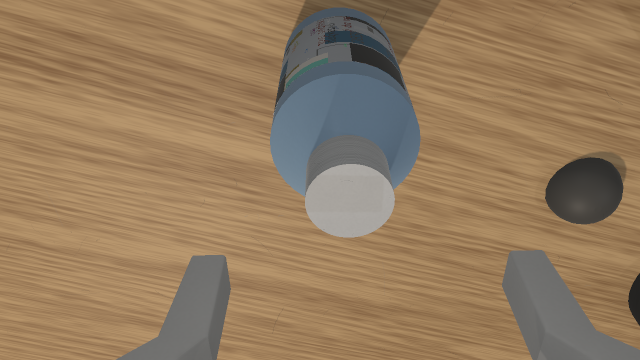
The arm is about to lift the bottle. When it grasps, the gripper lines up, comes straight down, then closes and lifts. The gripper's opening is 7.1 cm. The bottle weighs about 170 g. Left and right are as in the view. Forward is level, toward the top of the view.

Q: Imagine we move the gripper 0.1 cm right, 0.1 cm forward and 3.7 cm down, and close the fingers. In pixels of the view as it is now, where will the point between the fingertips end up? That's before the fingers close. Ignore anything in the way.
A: (361, 188)

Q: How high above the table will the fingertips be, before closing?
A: 11.9 cm

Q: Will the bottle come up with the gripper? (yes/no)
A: yes

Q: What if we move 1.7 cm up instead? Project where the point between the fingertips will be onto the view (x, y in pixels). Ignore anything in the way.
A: (371, 321)
